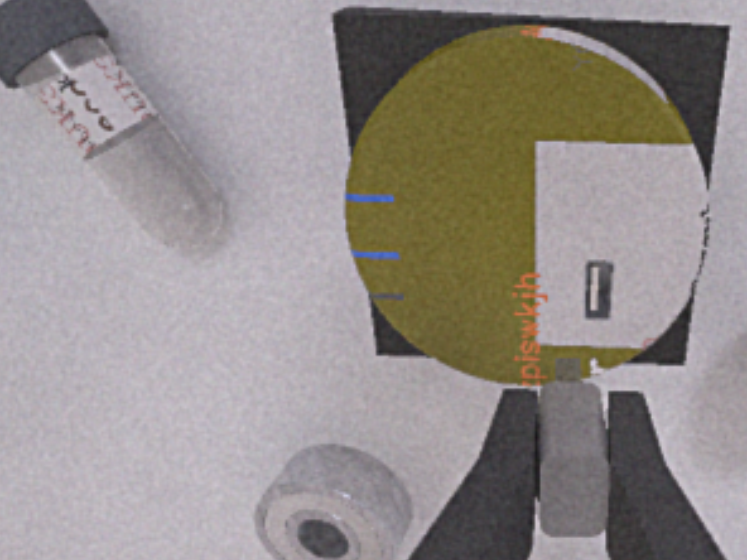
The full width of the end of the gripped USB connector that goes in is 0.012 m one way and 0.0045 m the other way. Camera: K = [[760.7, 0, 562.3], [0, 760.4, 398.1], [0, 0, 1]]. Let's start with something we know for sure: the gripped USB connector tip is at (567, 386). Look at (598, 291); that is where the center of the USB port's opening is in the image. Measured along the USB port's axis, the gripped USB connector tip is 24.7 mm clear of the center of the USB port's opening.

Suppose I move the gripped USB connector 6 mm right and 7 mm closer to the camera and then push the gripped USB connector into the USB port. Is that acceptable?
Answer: Not yet. Tilt the gripped USB connector's back end 3 degrees left and 5 degrees farther from the camera, pivoting on its tip. Then make that move, and slide it straight in.
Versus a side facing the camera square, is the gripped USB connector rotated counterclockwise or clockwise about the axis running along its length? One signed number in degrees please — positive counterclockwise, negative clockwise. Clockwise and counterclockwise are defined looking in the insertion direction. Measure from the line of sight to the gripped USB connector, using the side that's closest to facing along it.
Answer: -4
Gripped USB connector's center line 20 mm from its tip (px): (570, 446)
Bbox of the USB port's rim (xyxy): [584, 262, 613, 319]
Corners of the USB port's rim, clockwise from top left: (587, 262), (613, 263), (609, 319), (584, 318)
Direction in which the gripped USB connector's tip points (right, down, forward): [-0.03, -0.49, 0.87]
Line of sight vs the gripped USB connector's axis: 29 degrees
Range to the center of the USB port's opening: 15.7 cm
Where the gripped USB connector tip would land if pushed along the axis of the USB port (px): (569, 321)
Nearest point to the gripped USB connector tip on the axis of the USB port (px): (600, 353)
